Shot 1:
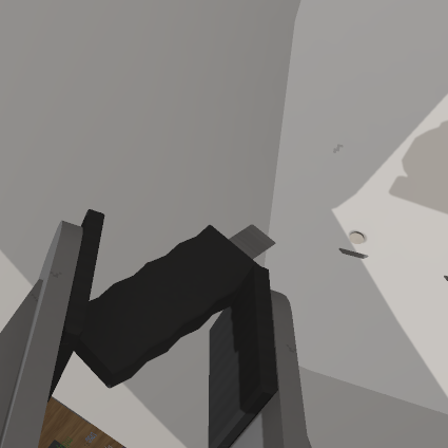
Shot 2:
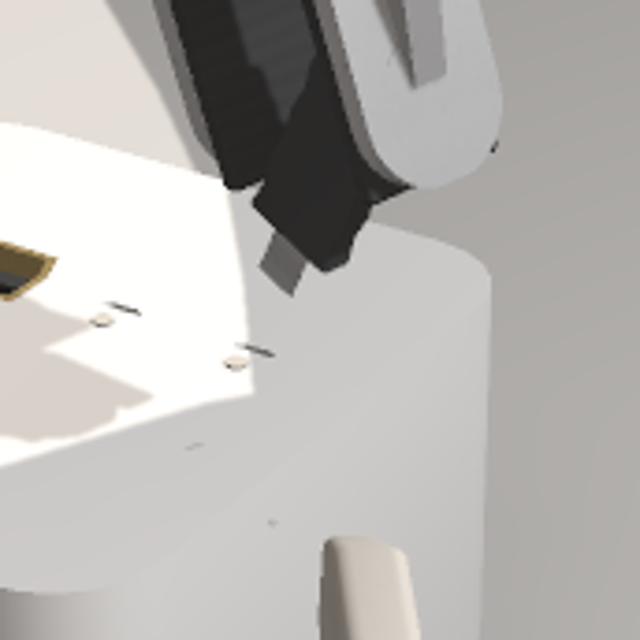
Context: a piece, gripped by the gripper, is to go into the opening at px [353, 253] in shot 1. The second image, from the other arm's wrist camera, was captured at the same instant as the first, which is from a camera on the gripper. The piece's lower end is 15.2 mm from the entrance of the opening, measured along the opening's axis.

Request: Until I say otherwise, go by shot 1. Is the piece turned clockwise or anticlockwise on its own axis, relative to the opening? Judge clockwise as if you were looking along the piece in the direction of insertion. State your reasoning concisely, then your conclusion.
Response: Across its tip, its midline runs from (251, 225) to (275, 244)
Matched to the opening, that would run from (251, 227) to (275, 242)
So it's rolled about 10° clockwise
So: Clockwise
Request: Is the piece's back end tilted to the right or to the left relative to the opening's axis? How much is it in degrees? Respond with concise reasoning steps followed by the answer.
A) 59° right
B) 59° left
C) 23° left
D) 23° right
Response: Tip at (263, 234)
20 mm back along its center line: (147, 312)
If it were straight, that would be at (208, 346)
The difference has a component of 71.3 px to the left
At about 9.13 px/mm, that's 71.3 / 9.13 = 7.8 mm
Its back end leans asin(7.8 / 20) = 23° that way, so its tip points to the right
So: C
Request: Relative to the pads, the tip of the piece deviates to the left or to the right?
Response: Right
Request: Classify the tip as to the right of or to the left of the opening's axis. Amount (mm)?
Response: Left, 11.9 mm
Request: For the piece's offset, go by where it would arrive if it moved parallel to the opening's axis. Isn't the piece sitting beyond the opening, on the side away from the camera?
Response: No
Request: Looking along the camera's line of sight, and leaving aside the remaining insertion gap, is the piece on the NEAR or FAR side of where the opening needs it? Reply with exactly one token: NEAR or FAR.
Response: NEAR
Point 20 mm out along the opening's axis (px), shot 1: (320, 350)
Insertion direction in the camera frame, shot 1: [0.41, -0.58, 0.70]
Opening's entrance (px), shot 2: (255, 350)
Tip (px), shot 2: (277, 281)
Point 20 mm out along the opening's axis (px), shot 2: (254, 149)
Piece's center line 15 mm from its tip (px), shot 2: (335, 149)
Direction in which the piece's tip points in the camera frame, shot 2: [-0.26, 0.72, 0.64]
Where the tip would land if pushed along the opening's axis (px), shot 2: (277, 438)
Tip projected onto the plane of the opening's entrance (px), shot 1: (295, 170)
